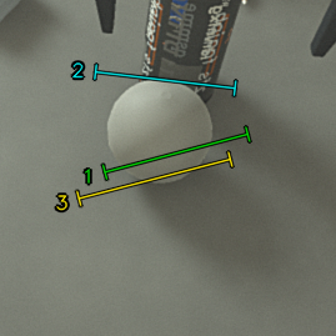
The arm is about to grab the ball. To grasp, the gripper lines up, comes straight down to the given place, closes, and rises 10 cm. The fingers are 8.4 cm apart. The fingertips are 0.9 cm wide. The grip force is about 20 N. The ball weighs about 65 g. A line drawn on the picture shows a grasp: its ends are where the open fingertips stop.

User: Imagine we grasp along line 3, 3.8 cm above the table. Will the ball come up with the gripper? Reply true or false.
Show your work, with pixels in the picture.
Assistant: Open fingertips: (79, 198) and (230, 159)
Way in: clear.
Between the pads: nothing. They close 0.2 cm to the side of it.
Answer: false
